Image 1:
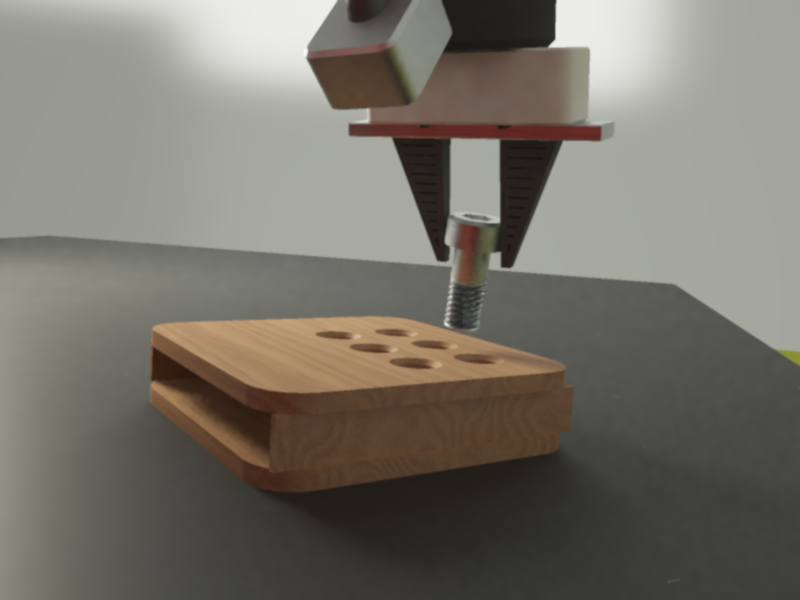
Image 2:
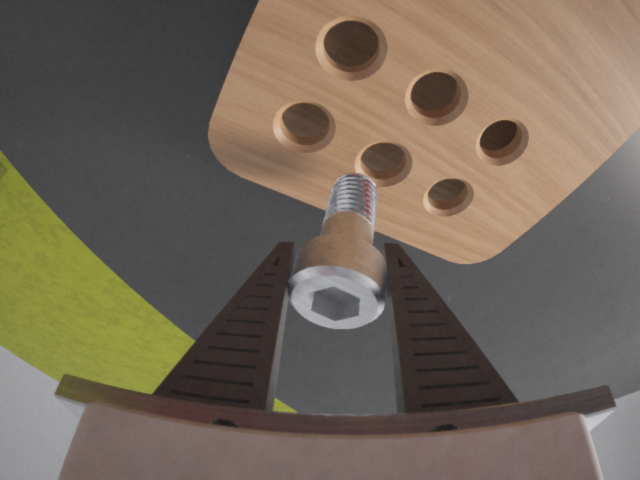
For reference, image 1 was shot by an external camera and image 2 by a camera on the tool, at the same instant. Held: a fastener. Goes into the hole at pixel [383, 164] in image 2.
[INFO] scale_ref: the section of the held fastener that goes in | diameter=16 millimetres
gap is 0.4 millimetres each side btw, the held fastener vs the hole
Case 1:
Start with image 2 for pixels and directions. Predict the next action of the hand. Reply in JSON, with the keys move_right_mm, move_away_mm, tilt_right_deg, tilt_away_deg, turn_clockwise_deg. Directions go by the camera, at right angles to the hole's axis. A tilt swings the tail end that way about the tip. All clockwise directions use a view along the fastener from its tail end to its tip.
{"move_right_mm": 10.8, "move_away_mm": -3.4, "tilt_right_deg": 6, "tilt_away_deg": 7, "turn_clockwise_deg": 0}
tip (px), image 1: [461, 326]
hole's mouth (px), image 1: [434, 344]
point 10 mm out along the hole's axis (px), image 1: [436, 322]
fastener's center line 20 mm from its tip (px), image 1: [467, 283]
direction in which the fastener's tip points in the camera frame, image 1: [-0.12, 0.95, 0.28]
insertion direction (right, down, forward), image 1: [-0.06, 0.99, 0.13]
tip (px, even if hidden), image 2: [355, 190]
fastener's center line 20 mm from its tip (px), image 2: [348, 228]
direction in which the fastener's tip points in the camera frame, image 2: [0.17, -0.64, 0.75]
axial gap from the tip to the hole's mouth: 8.9 mm
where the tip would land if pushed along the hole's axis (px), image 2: [354, 174]
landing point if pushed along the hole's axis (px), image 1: [459, 346]
